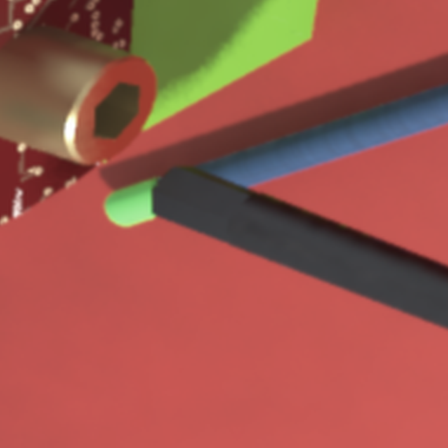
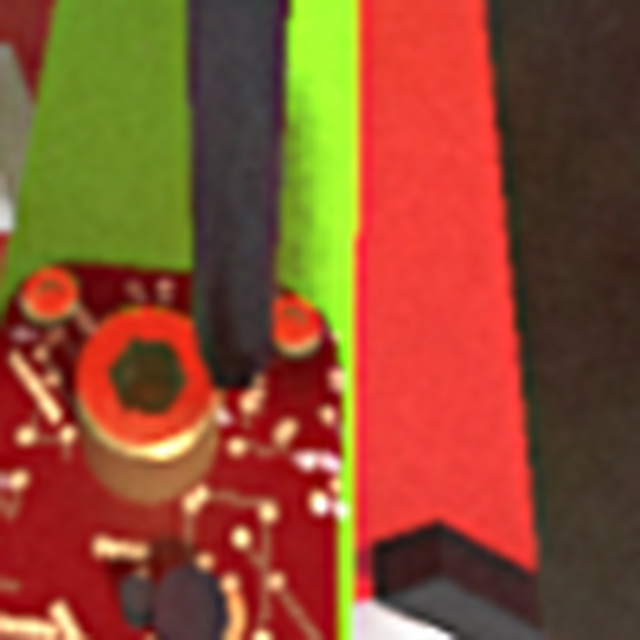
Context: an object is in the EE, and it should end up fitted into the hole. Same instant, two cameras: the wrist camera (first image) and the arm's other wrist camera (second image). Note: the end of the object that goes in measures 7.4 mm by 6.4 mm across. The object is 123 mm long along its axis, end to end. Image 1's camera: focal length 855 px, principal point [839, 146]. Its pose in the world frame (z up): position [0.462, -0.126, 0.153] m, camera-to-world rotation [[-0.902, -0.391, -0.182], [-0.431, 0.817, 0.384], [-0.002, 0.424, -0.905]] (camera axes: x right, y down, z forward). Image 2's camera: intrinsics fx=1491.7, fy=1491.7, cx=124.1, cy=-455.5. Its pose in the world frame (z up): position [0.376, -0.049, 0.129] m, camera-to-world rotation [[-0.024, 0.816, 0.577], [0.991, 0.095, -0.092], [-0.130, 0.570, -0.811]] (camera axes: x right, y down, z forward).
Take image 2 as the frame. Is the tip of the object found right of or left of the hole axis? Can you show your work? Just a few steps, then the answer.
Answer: Tip at [233, 355], hole at [147, 376]
Gap along the axis ≈ 6.9 mm
Pushed straight in, it lands at [232, 392]
Its miss has a component of 84.9 px right
Scale that way ≈ 10.47 px/mm
Offset = 84.9 / 10.47 = 8.1 mm
Final answer: right
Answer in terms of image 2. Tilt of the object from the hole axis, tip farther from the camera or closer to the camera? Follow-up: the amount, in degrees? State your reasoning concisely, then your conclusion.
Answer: Tip at [233, 355]
50 mm back along its center line: [237, 64]
If it were straight, that would be at [245, 7]
The difference has a component of 54.4 px closer to the camera
At about 11.69 px/mm, that's 54.4 / 11.69 = 4.7 mm
Its tail end leans asin(4.7 / 50) = 5° that way, so its tip points farther from the camera
Final answer: 5° farther
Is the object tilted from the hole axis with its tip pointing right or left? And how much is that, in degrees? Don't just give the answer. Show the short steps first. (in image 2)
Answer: Tip at [233, 355]
50 mm back along its center line: [237, 64]
If it were straight, that would be at [245, 7]
The difference has a component of 9.5 px left
At about 13.91 px/mm, that's 9.5 / 13.91 = 0.7 mm
Its tail end leans asin(0.7 / 50) = 1° that way, so its tip points right
Final answer: 1° right
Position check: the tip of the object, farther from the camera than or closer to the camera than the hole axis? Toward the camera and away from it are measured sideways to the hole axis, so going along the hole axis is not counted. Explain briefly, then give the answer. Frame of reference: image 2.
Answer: Image 2: tip at [233, 355], hole at [147, 376]
Image 1: tip at [169, 188], hole at [117, 111]
Let g be the gap along the axis, d the offset away from image 2's camera, and s the offset to the right in image 2
s ≈ 8.1 mm
In image 2 it looks 1.5 mm out along the axis: 0.44 g + 0.9 d - 0.05 s = 1.5
In image 1 it looks 8.2 mm out along the axis: 0.88 g + 0.36 d + 0.32 s = 8.2
Solving: g = 6.9 mm, d = -1.2 mm
Final answer: closer
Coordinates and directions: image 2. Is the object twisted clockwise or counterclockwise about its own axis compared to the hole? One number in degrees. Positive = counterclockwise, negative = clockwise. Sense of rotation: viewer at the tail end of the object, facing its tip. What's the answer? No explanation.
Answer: 3
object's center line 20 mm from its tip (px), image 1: [325, 249]
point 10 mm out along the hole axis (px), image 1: [204, 140]
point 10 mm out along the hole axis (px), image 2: [146, 321]
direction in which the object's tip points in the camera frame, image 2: [0.04, 0.76, 0.65]
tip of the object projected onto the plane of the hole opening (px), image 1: [110, 169]
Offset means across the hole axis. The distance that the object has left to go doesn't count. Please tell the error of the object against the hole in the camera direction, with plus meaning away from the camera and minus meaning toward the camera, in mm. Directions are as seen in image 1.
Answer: +4.7 mm
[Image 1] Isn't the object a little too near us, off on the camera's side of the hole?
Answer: No
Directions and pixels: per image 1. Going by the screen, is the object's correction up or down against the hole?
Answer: The correction is up on the screen.
